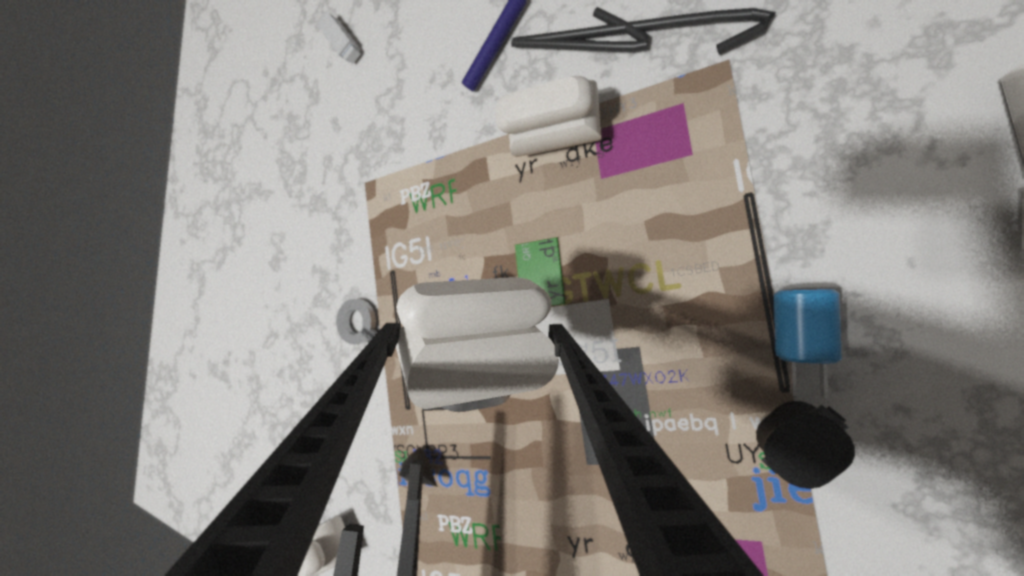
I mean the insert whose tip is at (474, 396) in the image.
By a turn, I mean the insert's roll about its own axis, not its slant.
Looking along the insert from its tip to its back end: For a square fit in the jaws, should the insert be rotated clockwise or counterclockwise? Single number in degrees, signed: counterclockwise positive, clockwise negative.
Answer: 17
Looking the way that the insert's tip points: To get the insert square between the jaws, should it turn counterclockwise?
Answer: No
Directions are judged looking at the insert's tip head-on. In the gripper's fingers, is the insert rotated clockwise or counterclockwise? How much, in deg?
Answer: 17° clockwise
